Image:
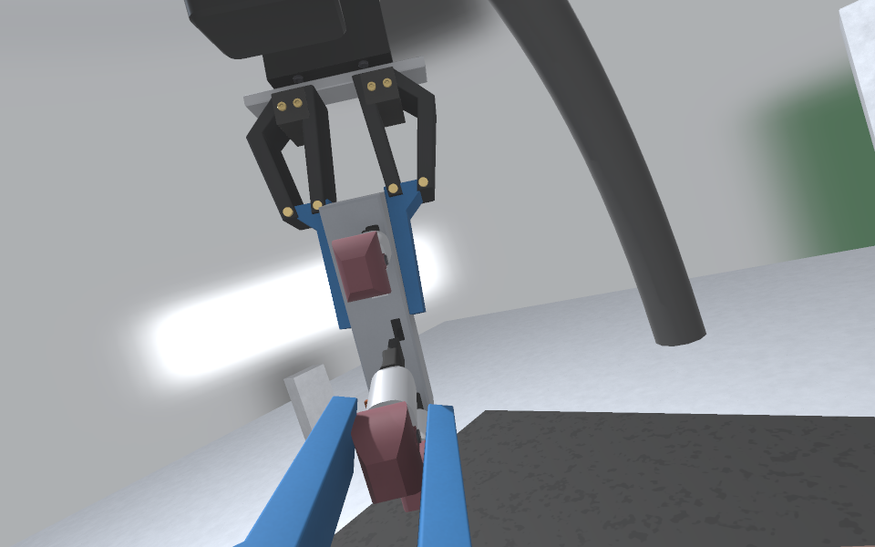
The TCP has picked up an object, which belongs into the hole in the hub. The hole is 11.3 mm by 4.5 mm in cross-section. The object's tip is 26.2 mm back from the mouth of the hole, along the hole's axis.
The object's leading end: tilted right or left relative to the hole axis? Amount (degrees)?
Left, 1°
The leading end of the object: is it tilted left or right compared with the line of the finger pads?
Left
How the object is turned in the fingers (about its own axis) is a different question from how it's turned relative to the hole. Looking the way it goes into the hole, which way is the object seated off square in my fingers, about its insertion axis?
Counterclockwise
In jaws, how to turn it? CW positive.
+18°
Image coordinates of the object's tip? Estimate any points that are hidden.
(396, 349)
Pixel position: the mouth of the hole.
(397, 330)
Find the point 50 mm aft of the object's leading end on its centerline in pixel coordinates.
(391, 413)
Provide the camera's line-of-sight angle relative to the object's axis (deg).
23°
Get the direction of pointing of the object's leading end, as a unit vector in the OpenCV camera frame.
[-0.06, -0.23, 0.97]
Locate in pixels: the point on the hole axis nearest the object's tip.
(394, 351)
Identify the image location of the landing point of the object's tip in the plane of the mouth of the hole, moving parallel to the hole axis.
(399, 328)
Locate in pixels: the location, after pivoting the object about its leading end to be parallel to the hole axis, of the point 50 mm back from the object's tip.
(388, 413)
